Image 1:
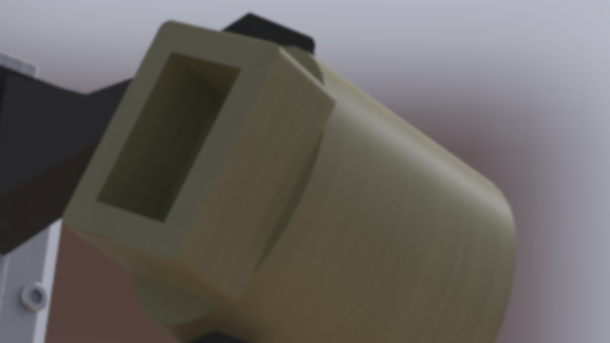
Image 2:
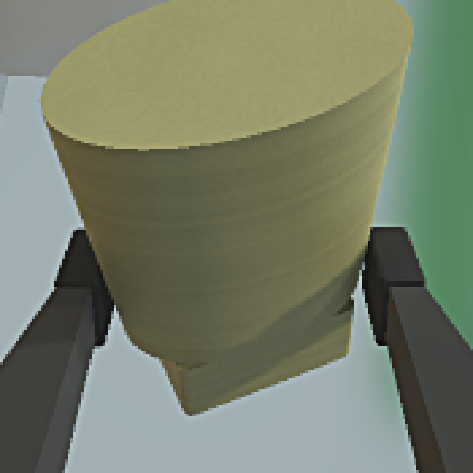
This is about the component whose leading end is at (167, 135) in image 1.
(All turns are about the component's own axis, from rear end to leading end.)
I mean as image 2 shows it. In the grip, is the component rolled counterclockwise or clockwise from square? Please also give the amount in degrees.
counterclockwise, 23°
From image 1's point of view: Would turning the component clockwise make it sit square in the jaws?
no
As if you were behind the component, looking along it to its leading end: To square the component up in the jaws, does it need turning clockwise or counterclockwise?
clockwise
